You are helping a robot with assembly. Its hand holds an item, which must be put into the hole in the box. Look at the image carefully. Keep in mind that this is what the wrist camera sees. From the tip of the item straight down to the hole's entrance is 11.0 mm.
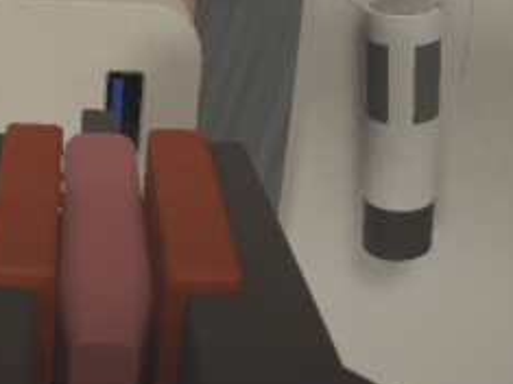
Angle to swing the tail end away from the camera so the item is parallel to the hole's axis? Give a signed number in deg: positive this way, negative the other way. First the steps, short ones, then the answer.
If it were straight, the item would be seen about 23° from end-on
It's seen about 23° from end-on
Its tail end leans 23 - 23 = 0°
=> 0
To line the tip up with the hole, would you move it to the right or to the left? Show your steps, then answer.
Tip at [96, 151], hole at [123, 113]
Gap along the axis ≈ 11.0 mm
Pushed straight in, it lands at [95, 120]
Its miss has a component of 27.8 px to the left
Scale that way ≈ 7.03 px/mm
Offset = 27.8 / 7.03 = 4.0 mm
=> right
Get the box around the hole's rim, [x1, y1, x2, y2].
[103, 71, 143, 154]
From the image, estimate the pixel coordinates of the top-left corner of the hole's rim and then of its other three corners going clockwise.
[108, 71], [143, 73], [137, 154], [103, 153]
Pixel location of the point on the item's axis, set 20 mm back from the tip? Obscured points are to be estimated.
[98, 221]
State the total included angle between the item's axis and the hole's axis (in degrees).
0
